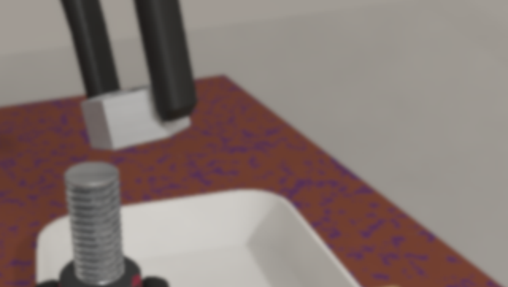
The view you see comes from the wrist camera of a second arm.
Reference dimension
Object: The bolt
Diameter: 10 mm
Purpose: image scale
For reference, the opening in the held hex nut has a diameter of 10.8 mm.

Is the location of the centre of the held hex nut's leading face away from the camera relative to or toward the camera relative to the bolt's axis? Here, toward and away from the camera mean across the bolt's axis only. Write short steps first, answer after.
Leading end at [140, 137], bolt at [91, 172]
Gap along the axis ≈ 3.5 mm
Pushed straight on, it lands at [141, 155]
Its miss has a component of 14.4 px away from the camera
Scale that way ≈ 2.21 px/mm
Offset = 14.4 / 2.21 = 6.5 mm
Answer: away
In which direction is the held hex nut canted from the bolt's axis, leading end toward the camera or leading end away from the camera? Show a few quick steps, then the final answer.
If it were straight, the held hex nut would be seen about 69° from end-on
It's seen about 82° from end-on
Its back end leans 82 - 69 = 13° away from the camera, so its leading end points toward the camera
Answer: toward
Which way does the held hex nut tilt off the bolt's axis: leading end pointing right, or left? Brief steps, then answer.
Leading end at [140, 137]
10 mm back along its center line: [128, 82]
If it were straight, that would be at [139, 82]
The difference has a component of 10.1 px left
At about 5.68 px/mm, that's 10.1 / 5.68 = 1.8 mm
Its back end leans asin(1.8 / 10) = 10° that way, so its leading end points right
Answer: right
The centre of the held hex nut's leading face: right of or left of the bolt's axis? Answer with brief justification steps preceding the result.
Leading end at [140, 137], bolt at [91, 172]
Gap along the axis ≈ 3.5 mm
Pushed straight on, it lands at [141, 155]
Its miss has a component of 50.8 px right
Scale that way ≈ 5.49 px/mm
Offset = 50.8 / 5.49 = 9.3 mm
Answer: right
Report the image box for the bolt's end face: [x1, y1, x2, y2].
[64, 161, 118, 184]
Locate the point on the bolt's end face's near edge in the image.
[91, 184]
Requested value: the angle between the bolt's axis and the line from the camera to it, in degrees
66 degrees
